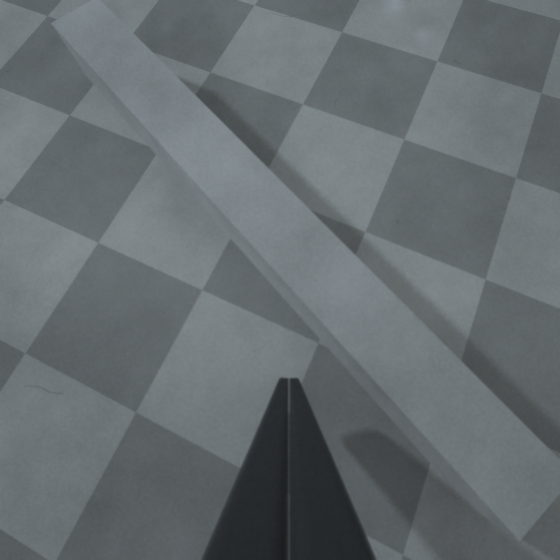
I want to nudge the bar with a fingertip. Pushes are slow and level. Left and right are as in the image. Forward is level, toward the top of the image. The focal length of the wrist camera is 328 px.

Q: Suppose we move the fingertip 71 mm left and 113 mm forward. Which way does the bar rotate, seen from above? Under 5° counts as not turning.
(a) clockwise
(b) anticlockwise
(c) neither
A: c

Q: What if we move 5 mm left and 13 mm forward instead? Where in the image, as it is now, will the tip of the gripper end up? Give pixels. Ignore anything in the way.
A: (273, 347)

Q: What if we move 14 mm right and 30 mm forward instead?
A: (328, 299)

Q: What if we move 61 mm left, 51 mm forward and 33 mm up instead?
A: (71, 200)
